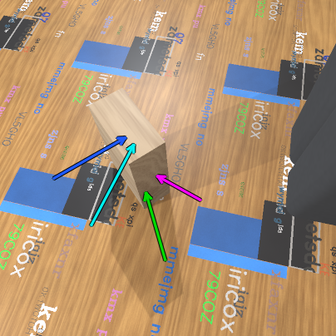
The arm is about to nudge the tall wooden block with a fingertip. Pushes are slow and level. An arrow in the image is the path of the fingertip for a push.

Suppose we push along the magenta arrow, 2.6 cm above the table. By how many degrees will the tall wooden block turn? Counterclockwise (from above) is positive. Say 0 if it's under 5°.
0
